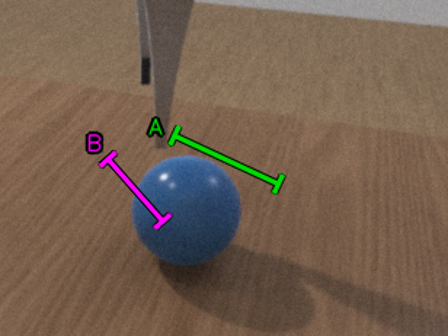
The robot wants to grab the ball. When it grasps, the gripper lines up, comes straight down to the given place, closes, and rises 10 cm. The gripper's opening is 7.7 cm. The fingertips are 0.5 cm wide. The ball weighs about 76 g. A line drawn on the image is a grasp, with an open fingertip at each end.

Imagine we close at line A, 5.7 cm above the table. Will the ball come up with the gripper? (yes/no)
no
